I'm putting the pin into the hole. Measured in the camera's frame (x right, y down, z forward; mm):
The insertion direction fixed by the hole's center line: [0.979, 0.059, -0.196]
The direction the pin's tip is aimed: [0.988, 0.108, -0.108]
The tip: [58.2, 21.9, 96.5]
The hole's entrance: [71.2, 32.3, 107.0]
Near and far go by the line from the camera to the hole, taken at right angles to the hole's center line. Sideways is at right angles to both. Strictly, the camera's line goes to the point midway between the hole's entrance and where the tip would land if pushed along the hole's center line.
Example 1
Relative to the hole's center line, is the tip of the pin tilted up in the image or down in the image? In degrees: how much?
Down, 2 degrees

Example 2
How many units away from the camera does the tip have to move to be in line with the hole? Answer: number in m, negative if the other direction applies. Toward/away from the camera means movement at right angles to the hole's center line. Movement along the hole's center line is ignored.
0.0146

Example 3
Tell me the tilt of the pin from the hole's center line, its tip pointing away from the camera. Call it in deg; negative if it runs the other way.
6

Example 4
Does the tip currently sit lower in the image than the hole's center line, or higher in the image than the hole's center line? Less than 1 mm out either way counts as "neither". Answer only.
Higher
